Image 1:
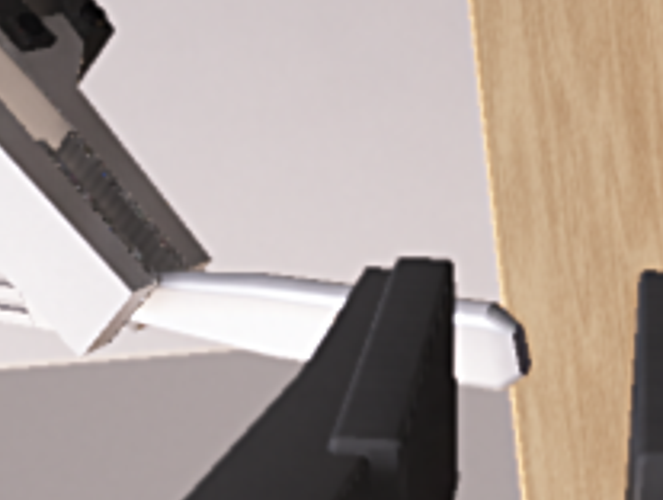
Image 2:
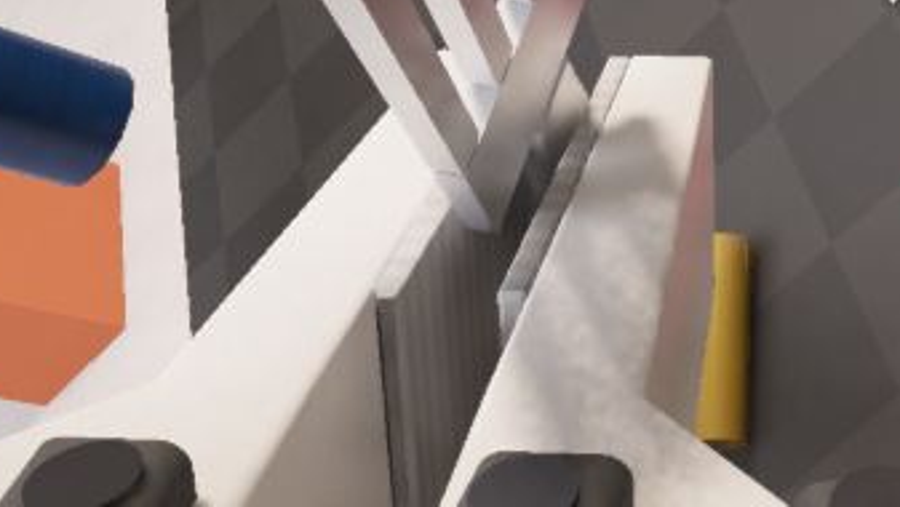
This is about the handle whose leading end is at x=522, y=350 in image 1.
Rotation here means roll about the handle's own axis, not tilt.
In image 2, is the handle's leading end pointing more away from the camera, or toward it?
away
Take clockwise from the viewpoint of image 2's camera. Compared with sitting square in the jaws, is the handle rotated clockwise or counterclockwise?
clockwise
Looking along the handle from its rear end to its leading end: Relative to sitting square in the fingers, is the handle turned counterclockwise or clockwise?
clockwise
